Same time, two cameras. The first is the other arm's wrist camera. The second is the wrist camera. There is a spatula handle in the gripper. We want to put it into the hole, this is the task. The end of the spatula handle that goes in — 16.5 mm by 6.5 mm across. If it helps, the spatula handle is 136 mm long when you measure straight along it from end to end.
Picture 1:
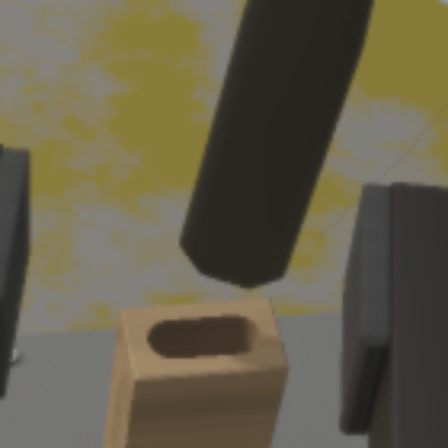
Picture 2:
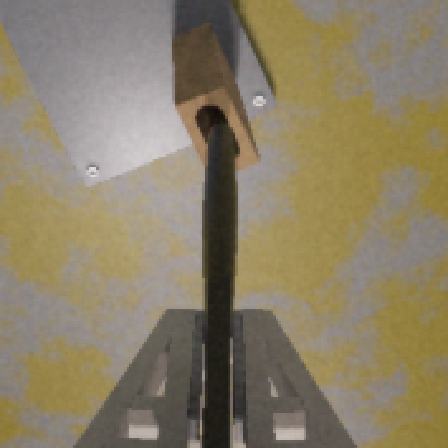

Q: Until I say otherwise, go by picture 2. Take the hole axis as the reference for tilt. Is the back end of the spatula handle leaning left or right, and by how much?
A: Left, 3°

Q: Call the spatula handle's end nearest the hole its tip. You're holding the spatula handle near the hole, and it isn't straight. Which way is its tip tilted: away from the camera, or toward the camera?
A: away

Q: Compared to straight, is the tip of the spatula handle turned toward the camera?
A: No

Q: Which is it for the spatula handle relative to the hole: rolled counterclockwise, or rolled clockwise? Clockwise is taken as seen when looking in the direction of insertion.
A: Clockwise

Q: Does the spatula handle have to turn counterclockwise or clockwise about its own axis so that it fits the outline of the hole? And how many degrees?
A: Counterclockwise, 25°

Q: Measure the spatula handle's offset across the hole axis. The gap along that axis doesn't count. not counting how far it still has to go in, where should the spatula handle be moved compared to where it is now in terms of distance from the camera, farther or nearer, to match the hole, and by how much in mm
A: farther, 1.7 mm

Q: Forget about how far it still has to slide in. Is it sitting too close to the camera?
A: Yes
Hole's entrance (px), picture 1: (204, 336)
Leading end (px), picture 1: (227, 273)
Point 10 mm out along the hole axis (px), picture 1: (211, 295)
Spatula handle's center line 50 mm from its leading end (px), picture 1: (308, 11)
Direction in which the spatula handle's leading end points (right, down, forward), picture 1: [-0.20, 0.70, 0.69]
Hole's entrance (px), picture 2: (218, 134)
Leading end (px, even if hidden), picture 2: (221, 151)
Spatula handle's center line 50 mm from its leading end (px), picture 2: (220, 234)
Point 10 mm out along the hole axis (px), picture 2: (220, 148)
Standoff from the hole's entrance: 15.5 mm
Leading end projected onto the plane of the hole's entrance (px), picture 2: (217, 128)
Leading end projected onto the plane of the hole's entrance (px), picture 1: (215, 338)
